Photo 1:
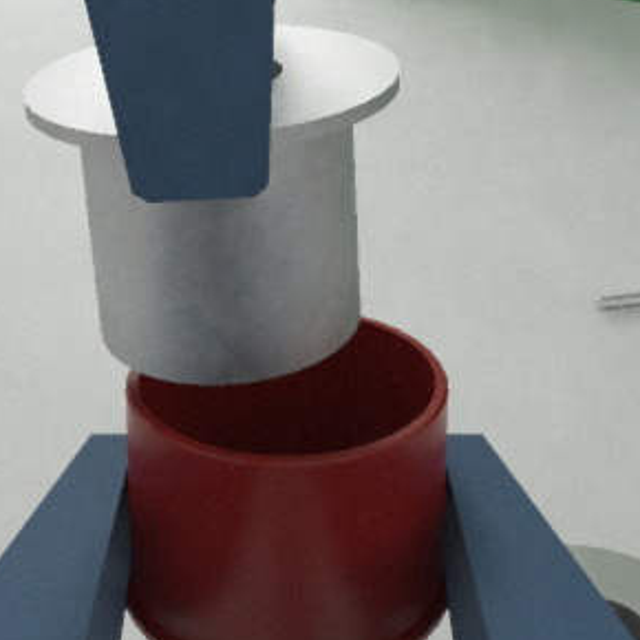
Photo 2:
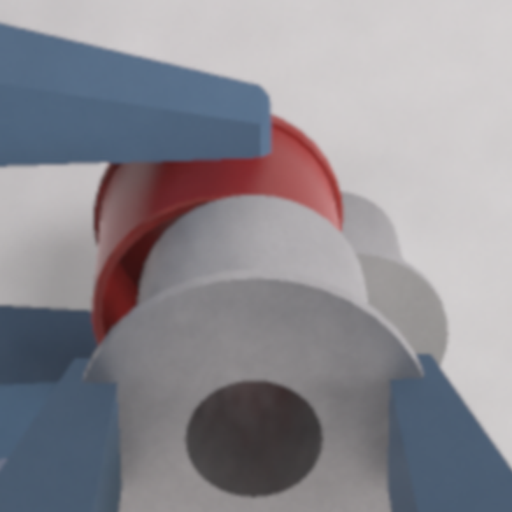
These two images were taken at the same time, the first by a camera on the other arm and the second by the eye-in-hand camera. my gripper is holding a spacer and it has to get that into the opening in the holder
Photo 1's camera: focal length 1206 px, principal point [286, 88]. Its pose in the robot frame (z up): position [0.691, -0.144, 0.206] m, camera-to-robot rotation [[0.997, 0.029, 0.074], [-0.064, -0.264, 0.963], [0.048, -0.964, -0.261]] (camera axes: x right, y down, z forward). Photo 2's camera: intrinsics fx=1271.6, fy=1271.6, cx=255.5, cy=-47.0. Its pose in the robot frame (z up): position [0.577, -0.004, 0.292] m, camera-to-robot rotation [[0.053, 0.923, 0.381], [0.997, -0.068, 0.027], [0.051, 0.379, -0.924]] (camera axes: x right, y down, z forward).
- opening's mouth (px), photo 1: [286, 374]
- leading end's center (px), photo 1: [231, 315]
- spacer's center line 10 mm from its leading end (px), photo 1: [225, 243]
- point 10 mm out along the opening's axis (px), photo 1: [286, 301]
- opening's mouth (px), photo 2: [223, 313]
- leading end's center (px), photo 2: [252, 297]
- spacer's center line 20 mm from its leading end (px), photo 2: [253, 378]
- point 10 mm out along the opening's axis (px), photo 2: [226, 354]
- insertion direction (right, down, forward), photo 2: [-0.06, -0.33, 0.94]
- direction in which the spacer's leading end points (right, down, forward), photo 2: [-0.01, -0.28, 0.96]
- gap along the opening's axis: 6 mm
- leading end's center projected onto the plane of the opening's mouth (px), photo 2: [250, 272]
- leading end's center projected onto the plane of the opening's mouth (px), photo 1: [231, 359]
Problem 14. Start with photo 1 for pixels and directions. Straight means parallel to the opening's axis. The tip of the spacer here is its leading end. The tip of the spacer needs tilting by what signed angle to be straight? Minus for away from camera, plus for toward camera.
+3°
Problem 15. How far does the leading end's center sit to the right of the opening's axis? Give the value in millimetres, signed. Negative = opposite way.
-7
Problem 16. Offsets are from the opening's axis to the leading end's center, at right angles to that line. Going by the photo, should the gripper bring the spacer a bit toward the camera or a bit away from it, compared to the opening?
A bit toward the camera, 4 mm.
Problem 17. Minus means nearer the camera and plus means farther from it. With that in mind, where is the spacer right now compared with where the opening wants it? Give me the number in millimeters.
+4 mm
